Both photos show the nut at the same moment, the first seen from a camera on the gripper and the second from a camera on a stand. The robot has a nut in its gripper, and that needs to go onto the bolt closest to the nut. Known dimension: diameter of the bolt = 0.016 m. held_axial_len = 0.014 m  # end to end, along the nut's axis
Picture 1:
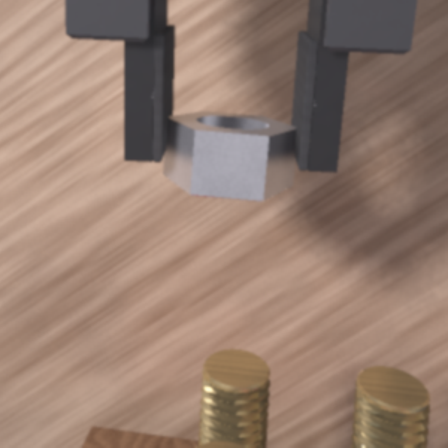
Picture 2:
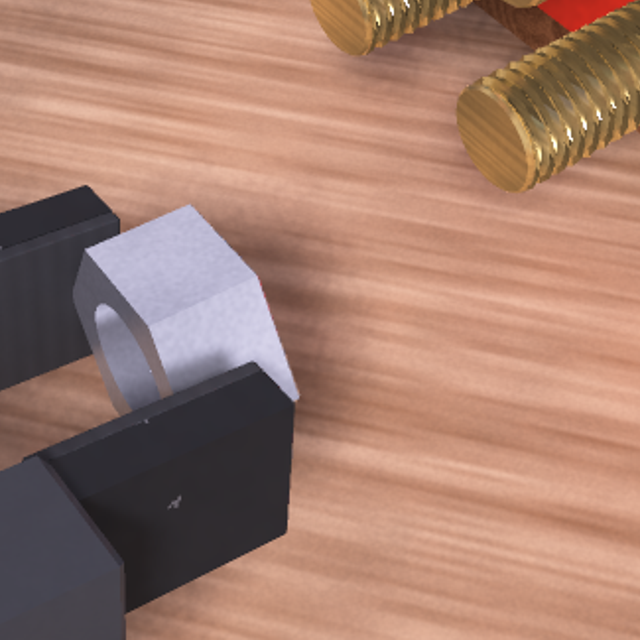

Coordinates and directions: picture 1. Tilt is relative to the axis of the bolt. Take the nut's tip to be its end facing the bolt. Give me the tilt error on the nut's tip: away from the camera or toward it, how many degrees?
Away from the camera, 3°
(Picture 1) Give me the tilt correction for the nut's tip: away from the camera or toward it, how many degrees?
Toward the camera, 3°
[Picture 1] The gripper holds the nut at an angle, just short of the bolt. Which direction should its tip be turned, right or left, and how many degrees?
Right, 2 degrees
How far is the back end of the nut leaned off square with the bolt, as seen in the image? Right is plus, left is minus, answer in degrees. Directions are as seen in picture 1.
2°
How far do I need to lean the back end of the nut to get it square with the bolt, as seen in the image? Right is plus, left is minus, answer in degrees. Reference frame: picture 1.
-2°
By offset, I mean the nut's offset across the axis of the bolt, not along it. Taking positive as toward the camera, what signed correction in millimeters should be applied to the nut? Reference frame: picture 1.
+1.4 mm
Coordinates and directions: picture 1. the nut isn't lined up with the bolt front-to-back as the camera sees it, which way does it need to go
forward, toward the camera
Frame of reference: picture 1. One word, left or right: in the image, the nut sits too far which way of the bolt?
left
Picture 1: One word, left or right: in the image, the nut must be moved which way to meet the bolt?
right
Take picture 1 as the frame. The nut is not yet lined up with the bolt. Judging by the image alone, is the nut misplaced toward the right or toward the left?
Toward the left
